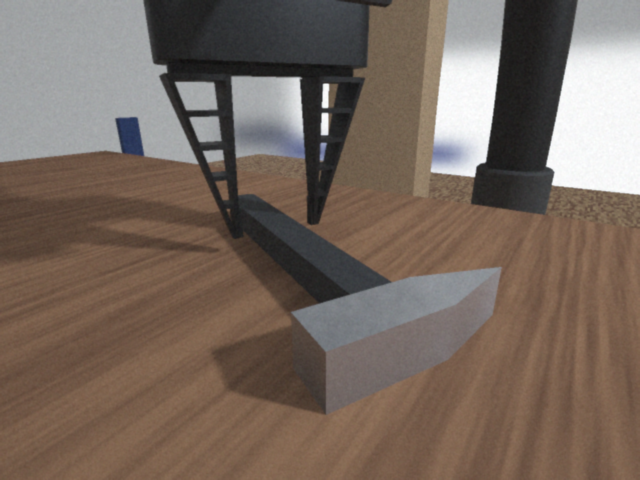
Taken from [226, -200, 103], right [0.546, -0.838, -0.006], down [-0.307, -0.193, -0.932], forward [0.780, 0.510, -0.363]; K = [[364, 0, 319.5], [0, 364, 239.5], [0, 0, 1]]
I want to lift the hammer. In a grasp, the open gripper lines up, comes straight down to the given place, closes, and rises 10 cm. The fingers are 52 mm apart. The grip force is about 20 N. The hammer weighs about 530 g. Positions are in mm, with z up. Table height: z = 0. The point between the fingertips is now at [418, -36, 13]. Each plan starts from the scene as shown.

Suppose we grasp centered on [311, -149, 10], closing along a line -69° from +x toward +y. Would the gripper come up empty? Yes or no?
Yes

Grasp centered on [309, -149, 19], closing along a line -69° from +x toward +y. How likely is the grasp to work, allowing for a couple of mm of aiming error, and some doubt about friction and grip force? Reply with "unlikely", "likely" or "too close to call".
unlikely
